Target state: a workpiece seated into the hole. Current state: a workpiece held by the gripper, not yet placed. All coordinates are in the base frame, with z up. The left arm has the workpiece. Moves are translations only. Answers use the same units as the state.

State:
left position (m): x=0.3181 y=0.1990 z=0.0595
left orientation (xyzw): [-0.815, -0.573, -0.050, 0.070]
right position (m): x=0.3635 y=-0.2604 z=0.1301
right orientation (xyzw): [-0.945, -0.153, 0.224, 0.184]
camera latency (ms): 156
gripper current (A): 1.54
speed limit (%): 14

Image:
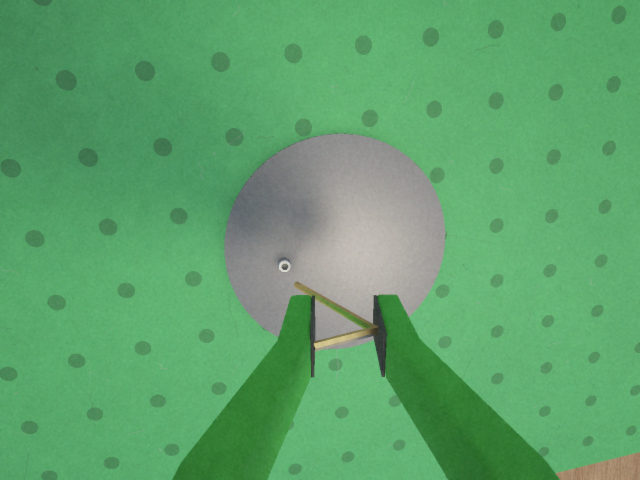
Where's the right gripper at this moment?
x=0.3635 y=-0.2604 z=0.1301

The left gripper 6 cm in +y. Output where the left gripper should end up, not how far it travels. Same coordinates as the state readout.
x=0.3181 y=0.2590 z=0.0595

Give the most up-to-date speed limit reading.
14%
